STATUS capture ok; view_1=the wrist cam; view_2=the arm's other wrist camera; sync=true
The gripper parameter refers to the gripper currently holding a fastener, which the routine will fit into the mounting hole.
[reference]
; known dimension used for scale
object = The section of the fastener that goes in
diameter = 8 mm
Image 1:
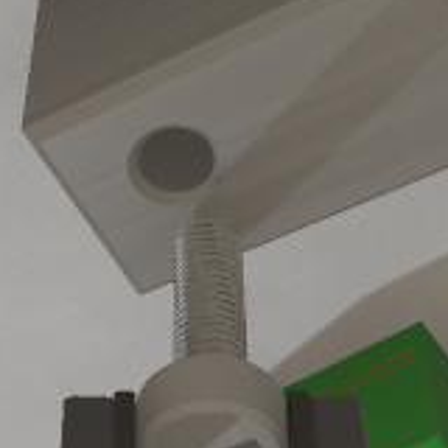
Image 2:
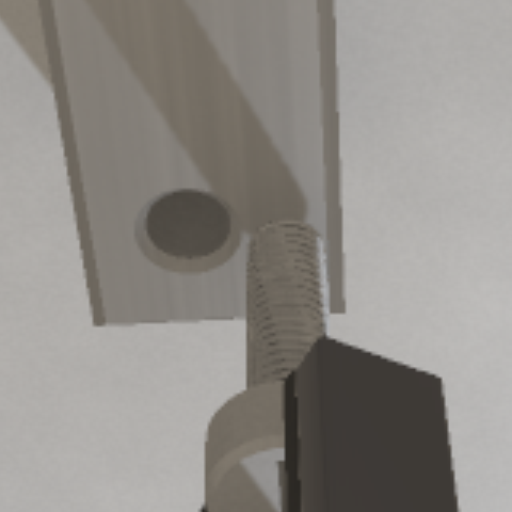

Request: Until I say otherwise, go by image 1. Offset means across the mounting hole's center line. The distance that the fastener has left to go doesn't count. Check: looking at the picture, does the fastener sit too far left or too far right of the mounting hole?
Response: Too far right
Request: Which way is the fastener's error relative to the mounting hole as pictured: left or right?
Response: Right
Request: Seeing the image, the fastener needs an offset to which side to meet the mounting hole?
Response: The left
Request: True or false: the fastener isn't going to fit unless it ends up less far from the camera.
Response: True
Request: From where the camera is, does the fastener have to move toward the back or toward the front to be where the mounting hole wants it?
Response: front
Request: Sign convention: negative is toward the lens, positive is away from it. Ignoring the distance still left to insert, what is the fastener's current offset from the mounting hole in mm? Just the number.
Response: 9
